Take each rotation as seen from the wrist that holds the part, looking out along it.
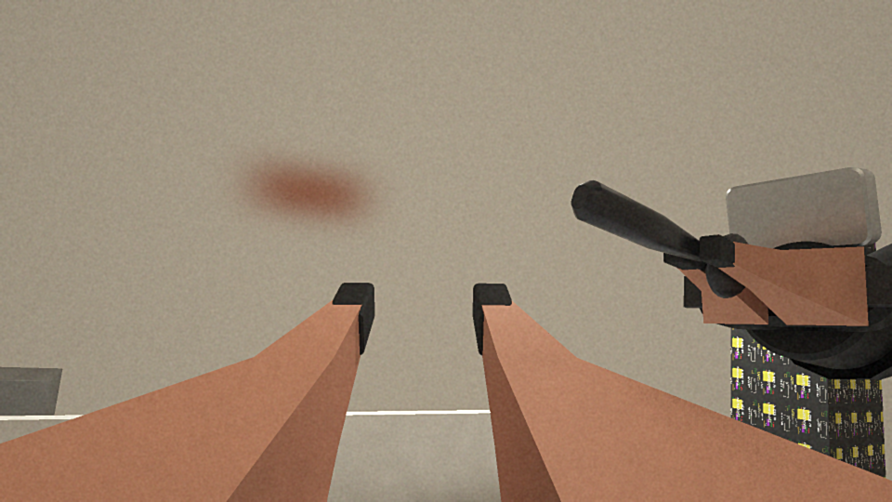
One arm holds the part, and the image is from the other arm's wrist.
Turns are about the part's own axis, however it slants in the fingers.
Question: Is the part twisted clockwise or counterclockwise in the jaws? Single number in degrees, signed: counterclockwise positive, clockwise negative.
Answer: 17
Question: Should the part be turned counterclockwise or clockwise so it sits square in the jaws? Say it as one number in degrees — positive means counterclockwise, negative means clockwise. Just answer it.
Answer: -17
